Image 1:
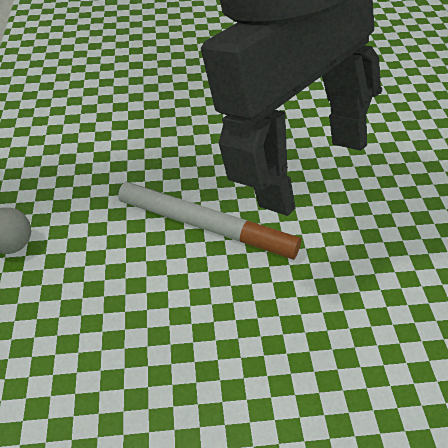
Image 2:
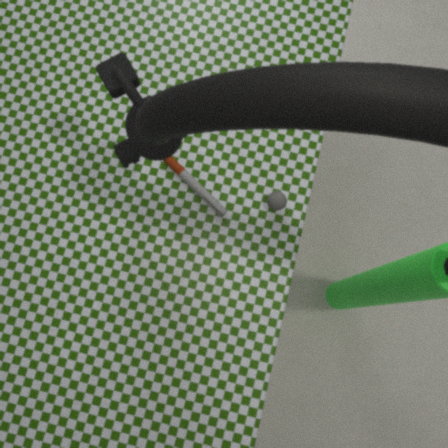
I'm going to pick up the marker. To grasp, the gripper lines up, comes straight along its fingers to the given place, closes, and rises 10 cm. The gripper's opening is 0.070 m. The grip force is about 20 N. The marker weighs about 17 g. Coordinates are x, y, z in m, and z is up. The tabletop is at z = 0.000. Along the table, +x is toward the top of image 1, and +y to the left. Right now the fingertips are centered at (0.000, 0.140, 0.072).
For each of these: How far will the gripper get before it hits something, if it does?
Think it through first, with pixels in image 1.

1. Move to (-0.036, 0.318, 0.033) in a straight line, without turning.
Path of the gripper's tip: (315, 174) to (31, 261)
Height above the table: 0.072 m to 0.033 m
Nothing is in the way.
Answer: All the way
